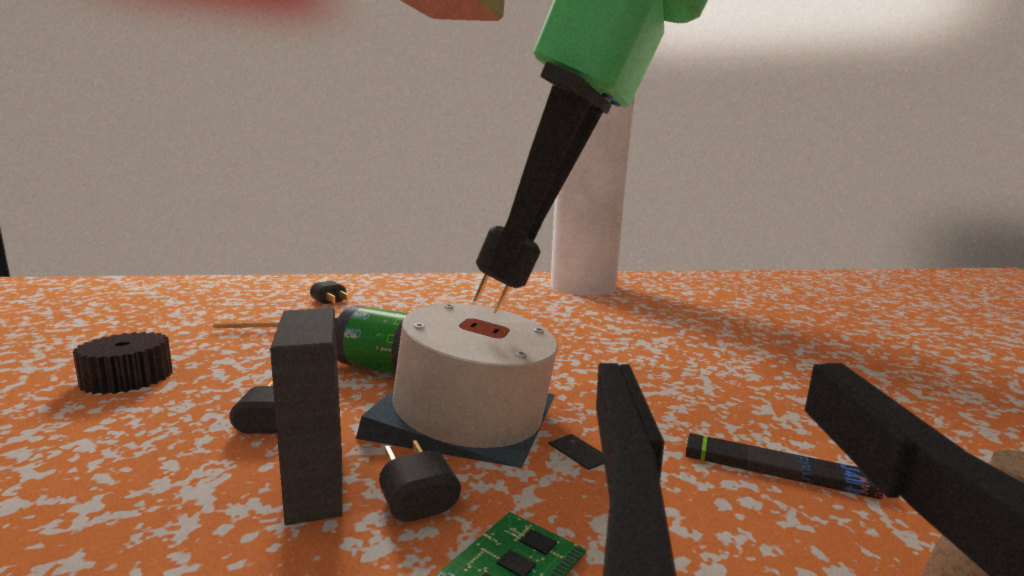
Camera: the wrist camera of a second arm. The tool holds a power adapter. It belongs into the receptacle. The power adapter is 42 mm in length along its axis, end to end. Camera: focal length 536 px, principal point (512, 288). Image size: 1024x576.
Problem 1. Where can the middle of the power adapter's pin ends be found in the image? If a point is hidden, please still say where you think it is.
(485, 306)
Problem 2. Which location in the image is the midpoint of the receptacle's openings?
(484, 328)
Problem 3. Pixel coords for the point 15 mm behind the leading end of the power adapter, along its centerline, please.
(496, 282)
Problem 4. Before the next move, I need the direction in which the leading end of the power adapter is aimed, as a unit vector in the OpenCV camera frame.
[-0.39, 0.86, 0.33]
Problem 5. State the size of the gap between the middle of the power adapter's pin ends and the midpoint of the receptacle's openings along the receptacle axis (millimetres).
12 mm
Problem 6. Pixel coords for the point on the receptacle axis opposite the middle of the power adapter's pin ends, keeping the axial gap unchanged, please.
(488, 307)
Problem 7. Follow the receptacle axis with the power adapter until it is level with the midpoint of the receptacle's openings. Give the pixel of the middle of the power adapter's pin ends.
(482, 326)
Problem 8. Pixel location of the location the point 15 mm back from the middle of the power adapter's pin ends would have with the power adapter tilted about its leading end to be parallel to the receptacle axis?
(490, 279)
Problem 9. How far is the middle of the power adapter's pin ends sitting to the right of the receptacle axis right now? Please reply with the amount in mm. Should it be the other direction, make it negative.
-1
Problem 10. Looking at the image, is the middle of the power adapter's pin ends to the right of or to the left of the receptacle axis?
Left
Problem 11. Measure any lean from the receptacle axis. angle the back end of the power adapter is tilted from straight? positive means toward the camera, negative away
+4°
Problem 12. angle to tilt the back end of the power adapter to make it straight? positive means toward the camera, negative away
-4°
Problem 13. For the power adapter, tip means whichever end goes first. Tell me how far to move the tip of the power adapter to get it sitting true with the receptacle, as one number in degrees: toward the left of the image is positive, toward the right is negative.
-13°
